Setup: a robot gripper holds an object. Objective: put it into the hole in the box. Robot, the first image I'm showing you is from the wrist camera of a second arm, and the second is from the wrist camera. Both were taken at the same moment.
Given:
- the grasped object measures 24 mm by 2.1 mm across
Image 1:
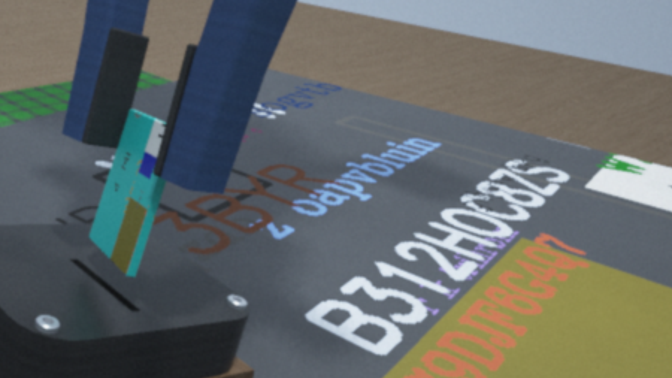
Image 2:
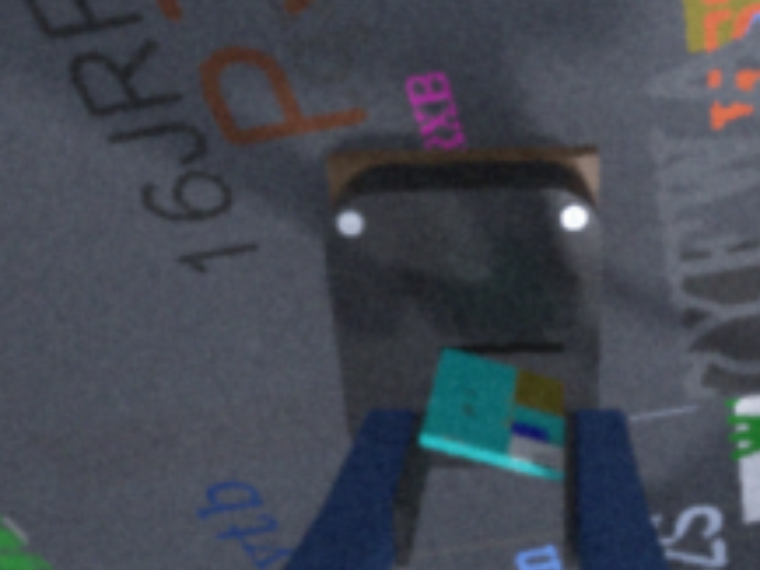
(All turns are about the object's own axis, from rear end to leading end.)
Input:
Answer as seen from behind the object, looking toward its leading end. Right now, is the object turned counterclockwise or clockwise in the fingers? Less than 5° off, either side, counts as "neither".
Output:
clockwise

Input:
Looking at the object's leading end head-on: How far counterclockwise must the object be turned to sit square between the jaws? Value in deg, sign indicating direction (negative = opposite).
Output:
-18

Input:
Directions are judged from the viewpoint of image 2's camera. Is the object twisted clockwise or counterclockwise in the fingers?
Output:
clockwise

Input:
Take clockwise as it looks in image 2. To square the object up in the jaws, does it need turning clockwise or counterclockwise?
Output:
counterclockwise
